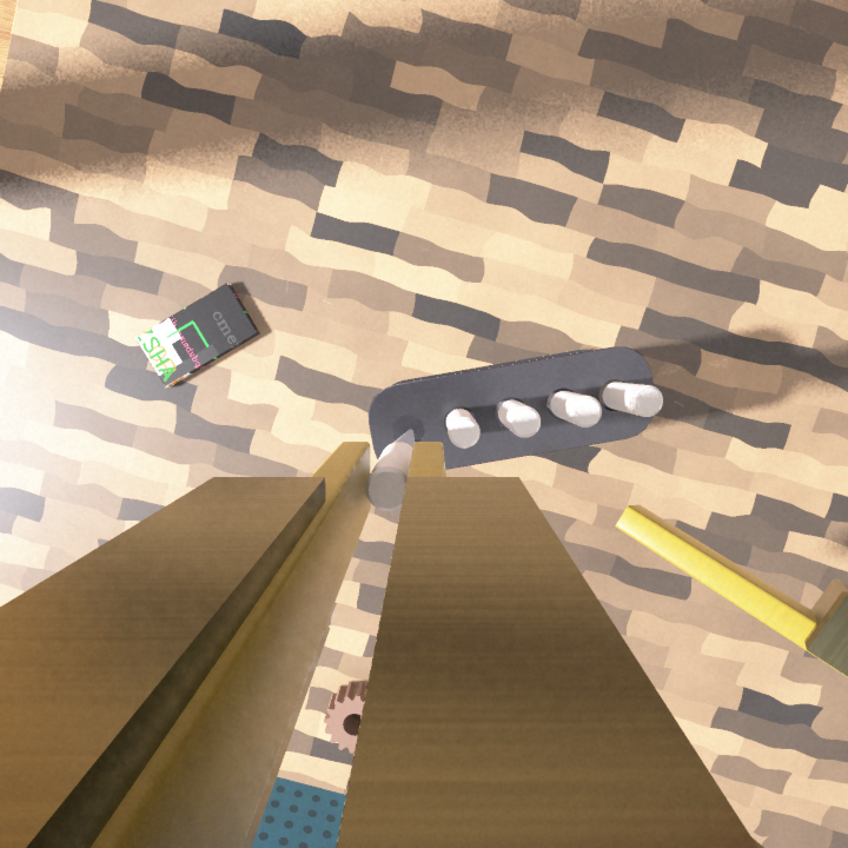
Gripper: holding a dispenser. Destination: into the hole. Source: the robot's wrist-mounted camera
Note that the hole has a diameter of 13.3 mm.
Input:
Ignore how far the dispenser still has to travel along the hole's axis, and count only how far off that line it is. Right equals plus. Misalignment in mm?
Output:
1.4 mm
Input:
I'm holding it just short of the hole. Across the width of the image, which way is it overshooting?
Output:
To the right.
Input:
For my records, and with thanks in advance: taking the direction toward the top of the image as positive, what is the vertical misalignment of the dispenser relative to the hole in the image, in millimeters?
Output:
+0.9 mm
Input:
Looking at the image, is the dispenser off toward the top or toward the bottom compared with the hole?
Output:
It's off toward the top of the image.
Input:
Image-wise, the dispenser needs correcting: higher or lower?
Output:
Lower
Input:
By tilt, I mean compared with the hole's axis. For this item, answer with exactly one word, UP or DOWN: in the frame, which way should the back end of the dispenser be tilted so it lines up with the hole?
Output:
UP
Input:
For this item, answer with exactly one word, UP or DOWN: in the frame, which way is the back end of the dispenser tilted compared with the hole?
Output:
DOWN
